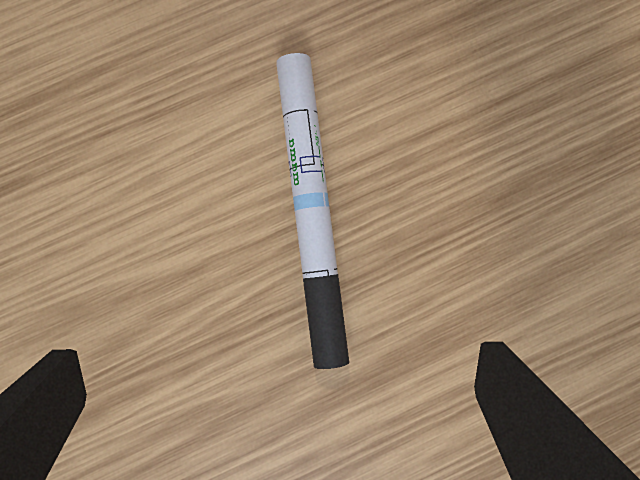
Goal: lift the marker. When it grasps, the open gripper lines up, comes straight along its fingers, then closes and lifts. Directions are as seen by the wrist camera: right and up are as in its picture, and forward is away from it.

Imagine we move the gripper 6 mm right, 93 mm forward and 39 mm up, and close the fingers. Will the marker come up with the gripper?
No
